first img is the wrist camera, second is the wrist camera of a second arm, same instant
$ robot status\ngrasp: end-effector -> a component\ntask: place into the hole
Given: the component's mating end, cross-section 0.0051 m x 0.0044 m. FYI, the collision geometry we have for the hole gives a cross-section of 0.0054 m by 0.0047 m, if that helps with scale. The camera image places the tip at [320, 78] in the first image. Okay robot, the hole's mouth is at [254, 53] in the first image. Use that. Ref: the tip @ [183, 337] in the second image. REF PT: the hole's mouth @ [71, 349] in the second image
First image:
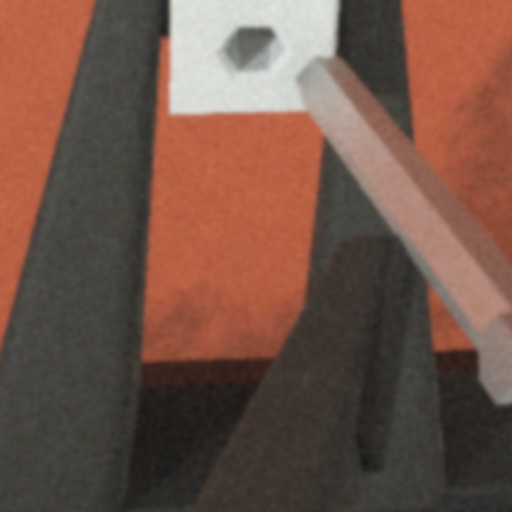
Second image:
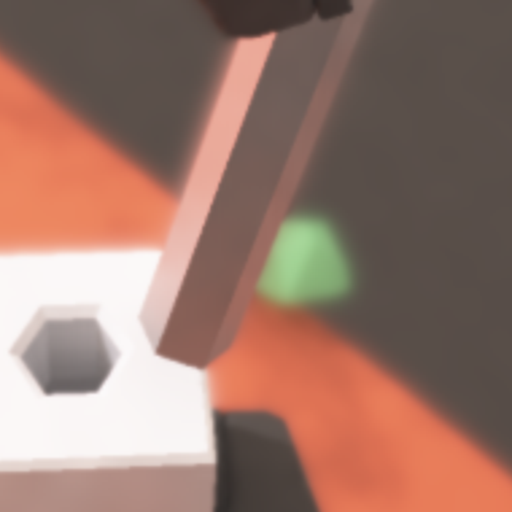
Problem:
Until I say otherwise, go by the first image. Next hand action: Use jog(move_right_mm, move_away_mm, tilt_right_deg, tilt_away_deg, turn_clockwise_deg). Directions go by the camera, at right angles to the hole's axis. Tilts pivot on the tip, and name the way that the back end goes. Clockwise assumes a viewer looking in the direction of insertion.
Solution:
jog(-5.7, -1.5, -16, 9, -13)
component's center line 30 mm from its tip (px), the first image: [457, 257]
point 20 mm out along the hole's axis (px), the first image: [249, 206]
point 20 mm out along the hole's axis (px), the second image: [58, 74]
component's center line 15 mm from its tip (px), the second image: [274, 102]
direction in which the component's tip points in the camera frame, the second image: [-0.27, 0.85, 0.44]
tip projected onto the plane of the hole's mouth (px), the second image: [182, 365]
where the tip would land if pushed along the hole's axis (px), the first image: [319, 63]

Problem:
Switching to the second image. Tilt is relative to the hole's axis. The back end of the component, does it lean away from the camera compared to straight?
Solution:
Yes

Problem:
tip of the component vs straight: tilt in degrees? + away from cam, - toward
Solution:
-10.4°
